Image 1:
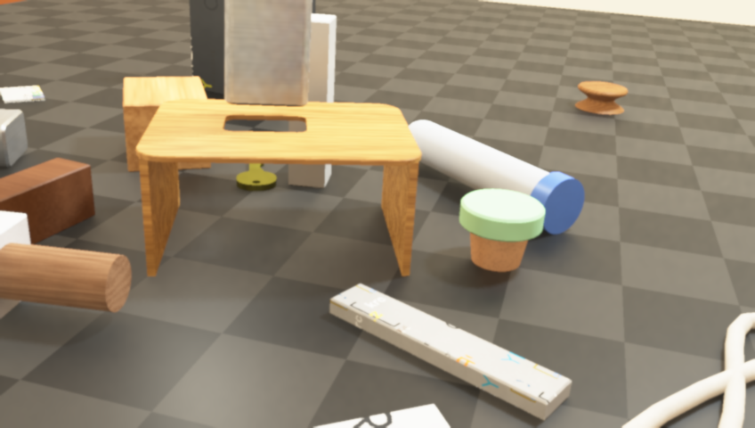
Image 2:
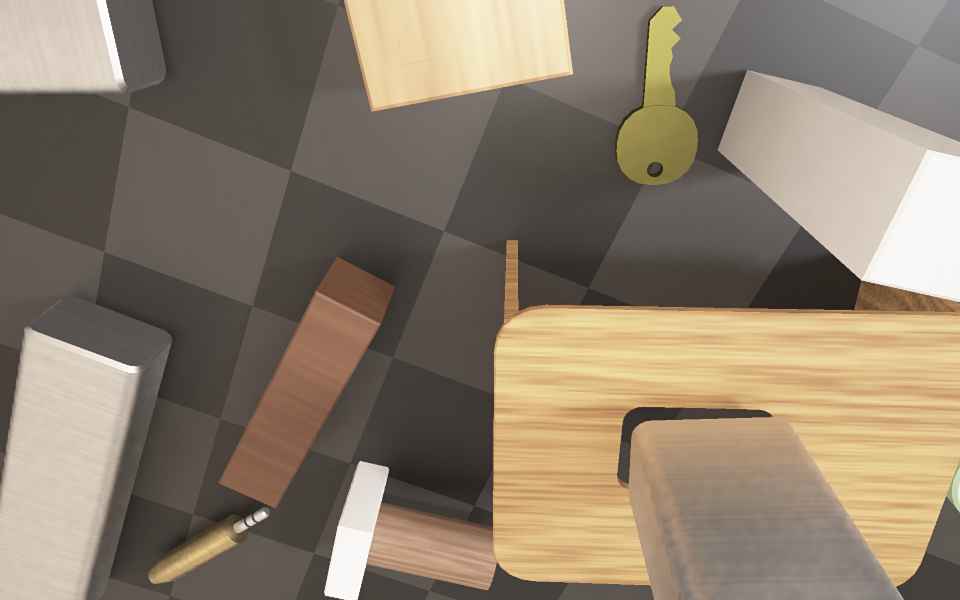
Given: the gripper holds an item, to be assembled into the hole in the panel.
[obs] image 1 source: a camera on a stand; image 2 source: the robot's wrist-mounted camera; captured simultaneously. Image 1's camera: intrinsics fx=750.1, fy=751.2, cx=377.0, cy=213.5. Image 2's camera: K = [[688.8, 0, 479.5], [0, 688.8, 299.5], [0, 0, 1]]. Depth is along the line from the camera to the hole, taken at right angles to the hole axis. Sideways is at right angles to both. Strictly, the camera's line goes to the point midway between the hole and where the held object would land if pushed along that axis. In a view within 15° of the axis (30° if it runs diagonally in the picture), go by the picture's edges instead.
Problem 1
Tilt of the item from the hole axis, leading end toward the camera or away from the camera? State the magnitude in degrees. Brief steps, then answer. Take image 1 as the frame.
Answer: If it were straight, the item would be seen about 75° from end-on
It's seen about 75° from end-on
Its back end leans 75 - 75 = 0°
=> 0°

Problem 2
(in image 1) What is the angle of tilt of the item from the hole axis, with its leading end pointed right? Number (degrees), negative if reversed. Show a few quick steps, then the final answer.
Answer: Leading end at x=266, y=99
30 mm back along its center line: x=267, y=23
If it were straight, that would be at x=265, y=23
The difference has a component of 1.9 px right
At about 2.6 px/mm, that's 1.9 / 2.6 = 0.7 mm
Its back end leans asin(0.7 / 30) = 1° that way, so its leading end points left
=> -1

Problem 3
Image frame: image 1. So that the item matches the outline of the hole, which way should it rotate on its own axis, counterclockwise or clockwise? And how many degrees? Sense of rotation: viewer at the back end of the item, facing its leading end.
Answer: clockwise, 3°

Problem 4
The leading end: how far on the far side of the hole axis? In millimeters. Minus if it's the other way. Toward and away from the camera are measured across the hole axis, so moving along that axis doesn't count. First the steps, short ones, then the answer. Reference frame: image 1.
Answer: Image 1: leading end at x=266, y=99, hole at x=265, y=123
Image 2: leading end at x=706, y=460, hole at x=693, y=451
Let g be the gap along the axis, d the offset away from image 1's camera, and s the offset to the right in image 1
s ≈ 0.2 mm
In image 1 it looks 9.7 mm out along the axis: 0.96 g + 0.29 d = 9.7
In image 2 it looks 2.4 mm out along the axis: 0.64 g - 0.71 d + 0.28 s = 2.4
Solving: g = 8.7 mm, d = 4.6 mm
=> 4.6

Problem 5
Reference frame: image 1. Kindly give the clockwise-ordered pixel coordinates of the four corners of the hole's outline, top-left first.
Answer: x=226, y=114, x=306, y=116, x=307, y=132, x=221, y=131

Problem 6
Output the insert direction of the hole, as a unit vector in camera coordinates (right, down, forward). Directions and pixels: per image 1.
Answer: [-0.06, 0.92, 0.39]

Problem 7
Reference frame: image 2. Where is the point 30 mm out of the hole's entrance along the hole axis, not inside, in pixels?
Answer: x=731, y=553

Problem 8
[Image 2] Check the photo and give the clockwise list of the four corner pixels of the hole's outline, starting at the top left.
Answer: x=624, y=406, x=778, y=410, x=759, y=494, x=615, y=489

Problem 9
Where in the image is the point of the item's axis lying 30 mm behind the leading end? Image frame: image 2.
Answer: x=754, y=572

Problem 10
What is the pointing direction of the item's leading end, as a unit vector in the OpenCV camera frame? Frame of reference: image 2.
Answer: [0.02, -0.43, 0.90]

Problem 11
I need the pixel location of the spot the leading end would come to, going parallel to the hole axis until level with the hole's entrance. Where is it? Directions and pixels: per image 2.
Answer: x=696, y=434

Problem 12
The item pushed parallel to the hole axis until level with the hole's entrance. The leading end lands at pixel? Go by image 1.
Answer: x=266, y=120
